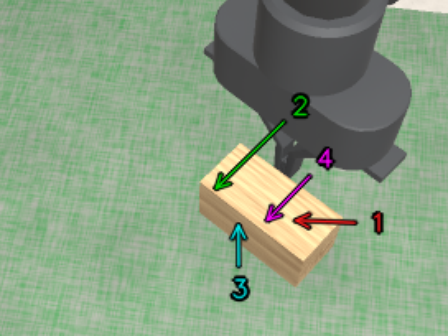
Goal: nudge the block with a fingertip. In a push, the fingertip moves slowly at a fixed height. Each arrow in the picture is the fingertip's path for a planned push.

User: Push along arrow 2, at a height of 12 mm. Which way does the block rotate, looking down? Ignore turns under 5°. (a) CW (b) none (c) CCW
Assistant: c
